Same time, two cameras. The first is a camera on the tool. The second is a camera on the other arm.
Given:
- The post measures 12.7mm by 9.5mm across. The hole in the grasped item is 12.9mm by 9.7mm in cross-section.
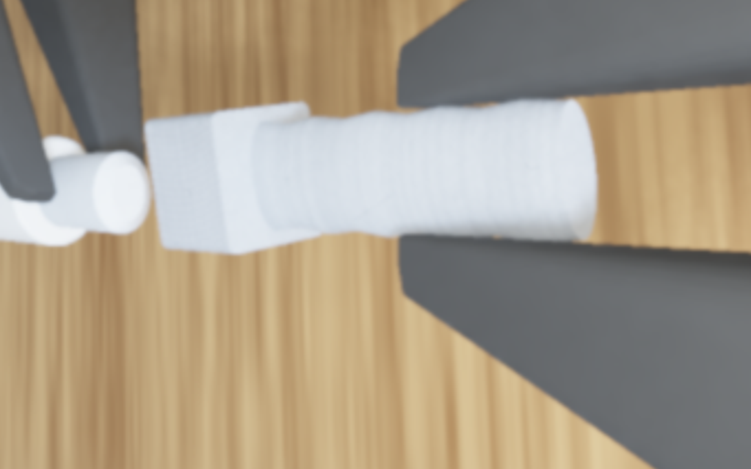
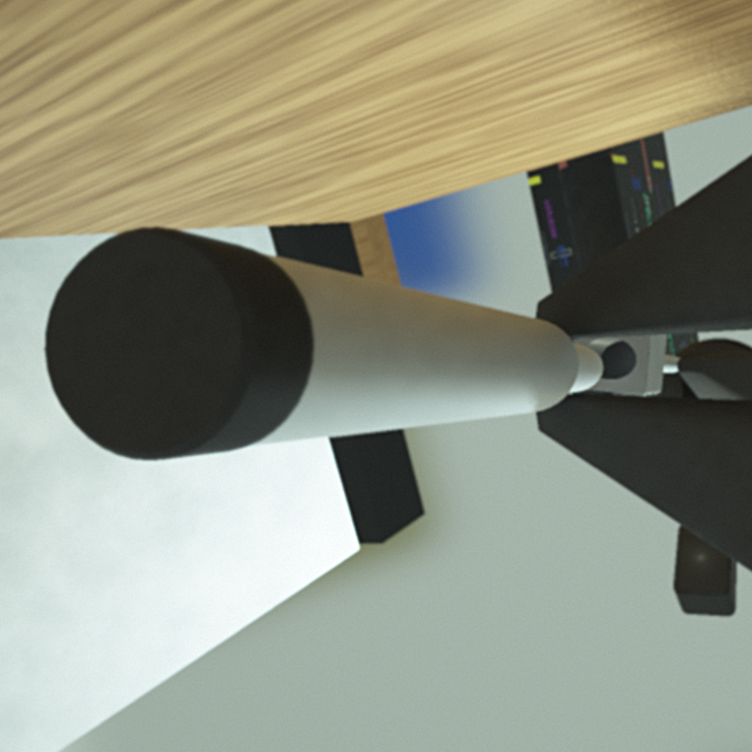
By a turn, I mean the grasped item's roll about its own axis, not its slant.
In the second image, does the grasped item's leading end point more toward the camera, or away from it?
toward
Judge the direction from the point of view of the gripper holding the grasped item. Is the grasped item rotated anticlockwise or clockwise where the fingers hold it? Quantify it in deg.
8 degrees anticlockwise
